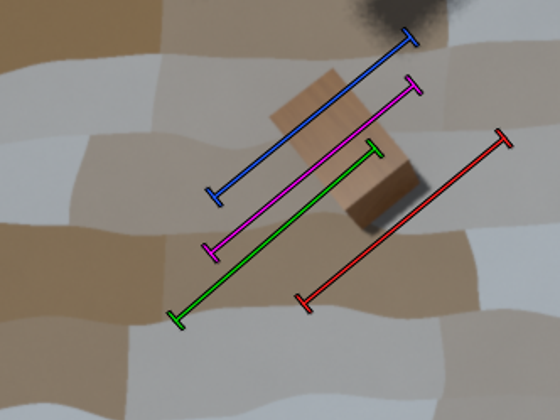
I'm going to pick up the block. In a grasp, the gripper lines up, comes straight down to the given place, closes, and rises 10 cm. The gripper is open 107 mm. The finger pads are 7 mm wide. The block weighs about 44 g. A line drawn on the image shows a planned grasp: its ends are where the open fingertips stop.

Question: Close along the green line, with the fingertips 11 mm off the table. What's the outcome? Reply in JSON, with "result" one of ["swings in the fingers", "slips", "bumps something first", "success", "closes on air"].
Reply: {"result": "bumps something first"}
